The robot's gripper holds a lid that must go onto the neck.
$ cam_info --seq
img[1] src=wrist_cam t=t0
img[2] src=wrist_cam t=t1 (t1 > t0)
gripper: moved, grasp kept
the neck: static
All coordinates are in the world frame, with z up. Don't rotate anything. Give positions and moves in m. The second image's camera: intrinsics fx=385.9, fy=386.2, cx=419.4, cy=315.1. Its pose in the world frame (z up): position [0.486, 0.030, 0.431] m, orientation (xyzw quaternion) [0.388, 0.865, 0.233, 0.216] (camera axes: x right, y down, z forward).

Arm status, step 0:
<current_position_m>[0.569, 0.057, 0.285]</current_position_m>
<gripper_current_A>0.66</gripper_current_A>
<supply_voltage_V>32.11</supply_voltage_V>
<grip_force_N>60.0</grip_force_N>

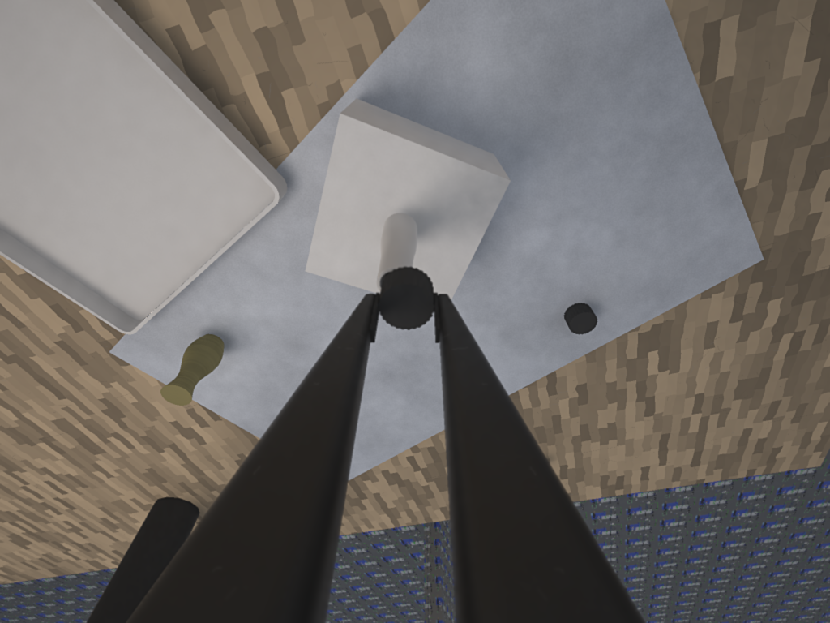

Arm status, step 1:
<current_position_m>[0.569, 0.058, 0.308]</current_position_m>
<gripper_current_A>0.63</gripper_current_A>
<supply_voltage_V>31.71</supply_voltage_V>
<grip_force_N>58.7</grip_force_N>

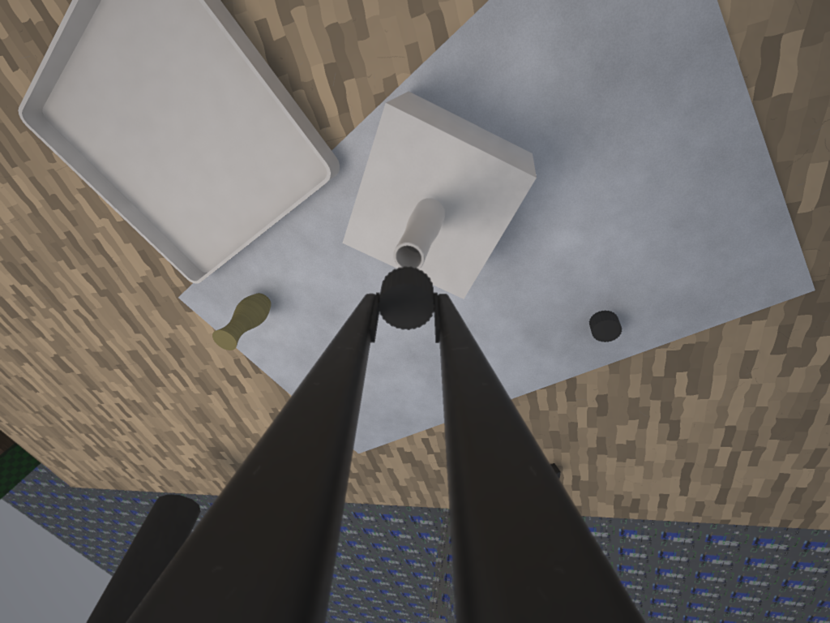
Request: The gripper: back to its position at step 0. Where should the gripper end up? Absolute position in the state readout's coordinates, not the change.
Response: [0.569, 0.057, 0.285]
